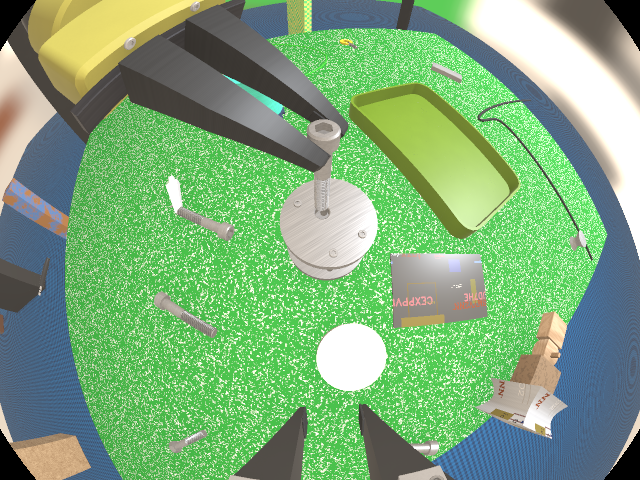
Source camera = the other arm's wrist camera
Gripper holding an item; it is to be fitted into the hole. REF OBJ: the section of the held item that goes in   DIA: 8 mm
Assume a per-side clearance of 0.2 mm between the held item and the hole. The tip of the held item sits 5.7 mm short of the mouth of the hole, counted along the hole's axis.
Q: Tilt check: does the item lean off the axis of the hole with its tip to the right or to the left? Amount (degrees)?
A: right, 1 degree
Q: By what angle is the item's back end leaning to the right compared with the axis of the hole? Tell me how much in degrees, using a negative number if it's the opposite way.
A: -1
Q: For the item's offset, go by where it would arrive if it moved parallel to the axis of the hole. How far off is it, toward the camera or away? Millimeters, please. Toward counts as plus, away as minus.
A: -1 mm
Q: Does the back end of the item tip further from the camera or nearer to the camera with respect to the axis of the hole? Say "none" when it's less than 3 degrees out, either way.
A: none
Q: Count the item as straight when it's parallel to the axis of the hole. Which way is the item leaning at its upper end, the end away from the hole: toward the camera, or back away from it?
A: Back away from it
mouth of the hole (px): (322, 211)
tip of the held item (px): (321, 205)
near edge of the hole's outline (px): (321, 218)
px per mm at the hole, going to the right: 1.7
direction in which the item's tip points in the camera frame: [-0.01, 0.38, 0.92]
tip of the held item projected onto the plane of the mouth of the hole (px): (321, 210)
